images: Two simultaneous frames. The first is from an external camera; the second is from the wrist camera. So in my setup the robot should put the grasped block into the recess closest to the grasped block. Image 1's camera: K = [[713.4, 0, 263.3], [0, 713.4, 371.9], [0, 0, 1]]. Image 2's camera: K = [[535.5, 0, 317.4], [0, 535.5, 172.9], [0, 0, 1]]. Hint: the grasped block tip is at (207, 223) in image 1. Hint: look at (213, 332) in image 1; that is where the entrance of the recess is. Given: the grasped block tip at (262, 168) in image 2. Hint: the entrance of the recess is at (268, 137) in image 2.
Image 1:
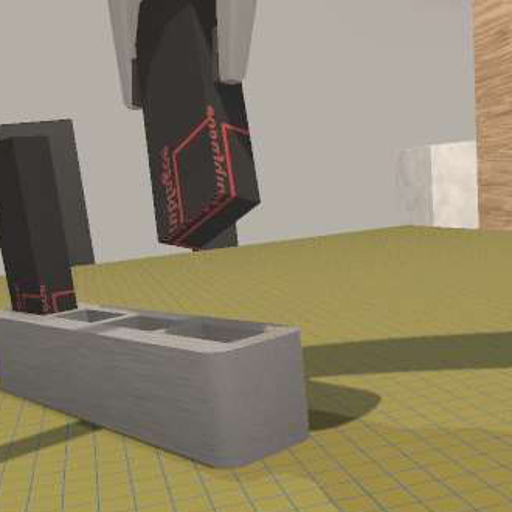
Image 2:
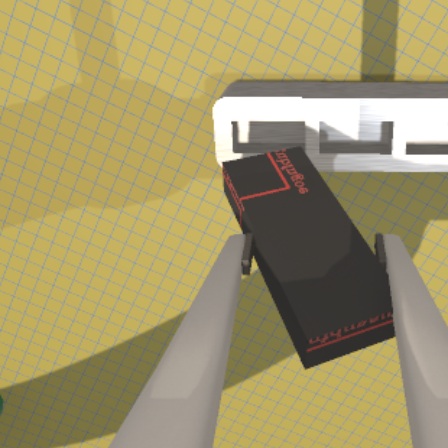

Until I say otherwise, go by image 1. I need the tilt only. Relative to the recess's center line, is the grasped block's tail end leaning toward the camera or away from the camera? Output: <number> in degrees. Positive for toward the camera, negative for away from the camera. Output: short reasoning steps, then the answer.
If it were straight, the grasped block would be seen about 88° from end-on
It's seen about 117° from end-on
Its tail end leans 117 - 88 = 29° away from the camera, so its tip points toward the camera
Final answer: -29
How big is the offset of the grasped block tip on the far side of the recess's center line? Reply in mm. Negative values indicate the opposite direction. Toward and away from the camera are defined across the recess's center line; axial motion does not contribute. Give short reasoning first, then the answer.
Image 1: tip at (207, 223), recess at (213, 332)
Image 2: tip at (262, 168), recess at (268, 137)
Let g be the gap along the axis, d the offset away from image 1's camera, and s the offset to the right in image 1
s ≈ 2.1 mm
In image 1 it looks 31.0 mm out along the axis: 0.98 g + 0.19 d = 31.0
In image 2 it looks 0.8 mm across the axis (right is positive): 0.94 d - 0.35 s = 0.8
Solving: g = 31.3 mm, d = 1.6 mm
Final answer: 1.6
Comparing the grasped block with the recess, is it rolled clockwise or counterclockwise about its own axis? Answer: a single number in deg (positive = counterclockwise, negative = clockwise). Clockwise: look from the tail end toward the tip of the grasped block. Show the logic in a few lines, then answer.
Across its tip, its midline runs from (186, 218) to (227, 228)
Matched to the recess, that would run from (186, 219) to (228, 227)
So it's rolled about 0°
Final answer: 0
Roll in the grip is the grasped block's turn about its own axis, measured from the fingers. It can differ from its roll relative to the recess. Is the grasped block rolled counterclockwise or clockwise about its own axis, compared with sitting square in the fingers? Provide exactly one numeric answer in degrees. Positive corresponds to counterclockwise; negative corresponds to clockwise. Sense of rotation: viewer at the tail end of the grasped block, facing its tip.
-4
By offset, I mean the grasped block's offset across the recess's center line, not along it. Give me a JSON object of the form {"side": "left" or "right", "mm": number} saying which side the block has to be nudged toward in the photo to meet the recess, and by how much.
{"side": "left", "mm": 2.1}
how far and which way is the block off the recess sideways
2.1 mm right
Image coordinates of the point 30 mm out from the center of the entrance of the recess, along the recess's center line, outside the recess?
(200, 229)
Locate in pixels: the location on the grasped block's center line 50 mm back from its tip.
(187, 74)
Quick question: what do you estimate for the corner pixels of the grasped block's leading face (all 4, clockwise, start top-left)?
(158, 242), (218, 192), (260, 202), (198, 250)
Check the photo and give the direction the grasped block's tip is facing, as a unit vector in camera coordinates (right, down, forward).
[0.14, 0.96, -0.26]
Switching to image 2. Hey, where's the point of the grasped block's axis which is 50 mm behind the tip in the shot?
(313, 258)
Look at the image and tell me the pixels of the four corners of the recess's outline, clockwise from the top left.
(231, 120), (305, 120), (305, 153), (233, 153)
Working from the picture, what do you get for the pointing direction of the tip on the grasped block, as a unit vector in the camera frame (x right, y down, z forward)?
[-0.40, -0.59, 0.70]
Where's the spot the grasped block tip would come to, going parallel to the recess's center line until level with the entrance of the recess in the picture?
(269, 142)
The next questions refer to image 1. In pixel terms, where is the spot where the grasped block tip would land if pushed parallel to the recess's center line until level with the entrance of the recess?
(220, 330)
